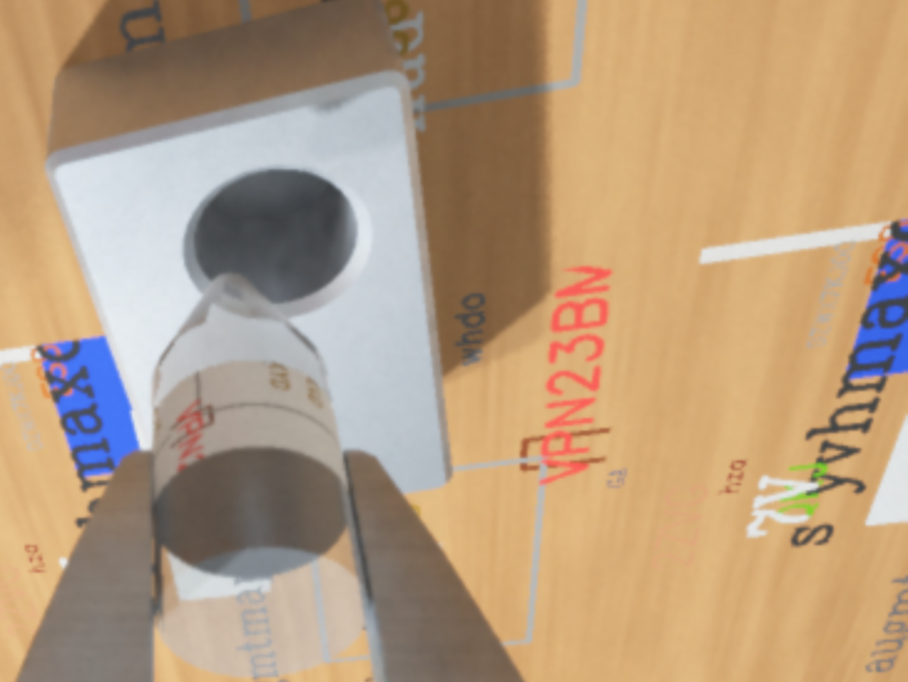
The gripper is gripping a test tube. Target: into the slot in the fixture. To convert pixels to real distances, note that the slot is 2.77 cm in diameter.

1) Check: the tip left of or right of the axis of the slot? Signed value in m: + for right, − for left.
-0.008
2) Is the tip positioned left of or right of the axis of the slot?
Left
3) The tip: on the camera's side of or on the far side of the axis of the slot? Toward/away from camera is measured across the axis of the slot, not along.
Camera's side
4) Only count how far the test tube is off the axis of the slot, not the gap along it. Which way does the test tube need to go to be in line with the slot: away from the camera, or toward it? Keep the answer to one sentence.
It needs to go away from the camera.
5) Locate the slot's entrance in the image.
(276, 246)
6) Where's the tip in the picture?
(229, 289)
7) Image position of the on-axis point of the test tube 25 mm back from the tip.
(240, 400)
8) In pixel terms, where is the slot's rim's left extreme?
(195, 257)
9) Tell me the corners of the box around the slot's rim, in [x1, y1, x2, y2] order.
[194, 176, 359, 310]
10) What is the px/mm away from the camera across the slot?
4.9
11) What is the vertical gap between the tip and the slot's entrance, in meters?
0.020
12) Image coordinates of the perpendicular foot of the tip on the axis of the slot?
(287, 323)
